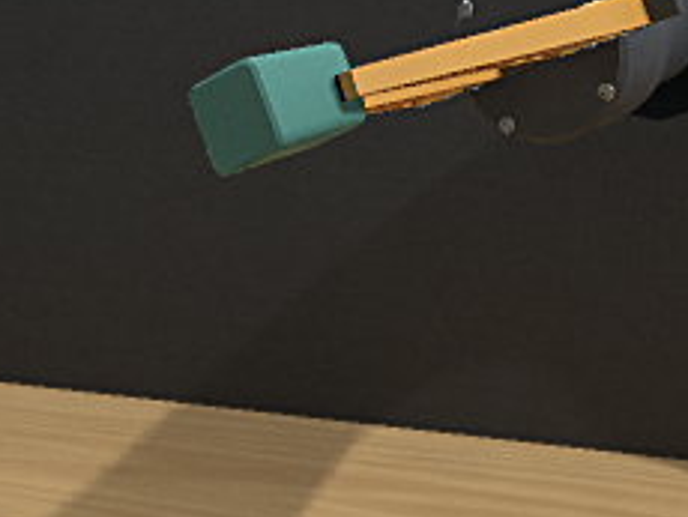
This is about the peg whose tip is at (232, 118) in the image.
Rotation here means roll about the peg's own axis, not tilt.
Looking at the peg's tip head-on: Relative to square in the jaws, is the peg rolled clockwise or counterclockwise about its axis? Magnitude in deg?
5° counterclockwise
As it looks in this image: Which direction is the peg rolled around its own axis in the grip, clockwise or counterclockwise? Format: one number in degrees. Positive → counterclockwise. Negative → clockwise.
5
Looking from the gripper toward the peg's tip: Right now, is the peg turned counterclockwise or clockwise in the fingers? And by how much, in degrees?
5° clockwise
